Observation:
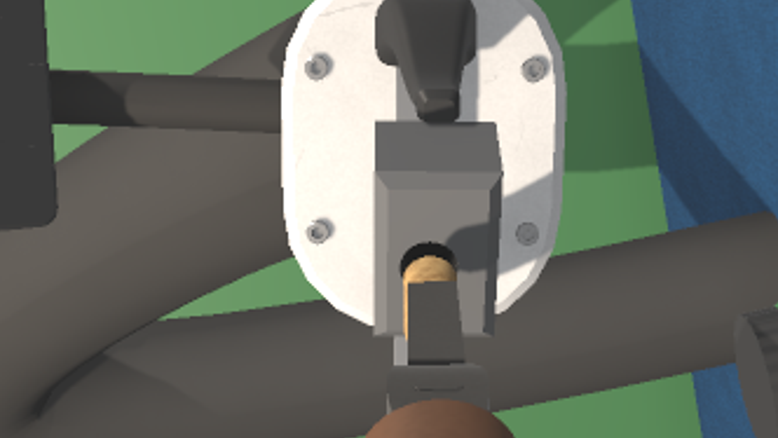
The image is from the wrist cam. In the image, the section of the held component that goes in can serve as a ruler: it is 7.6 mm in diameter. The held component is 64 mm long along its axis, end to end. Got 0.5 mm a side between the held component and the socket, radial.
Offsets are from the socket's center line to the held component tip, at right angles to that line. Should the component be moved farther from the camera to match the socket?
Yes
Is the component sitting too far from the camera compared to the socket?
No
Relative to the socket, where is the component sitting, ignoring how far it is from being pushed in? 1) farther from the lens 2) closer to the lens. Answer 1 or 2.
2
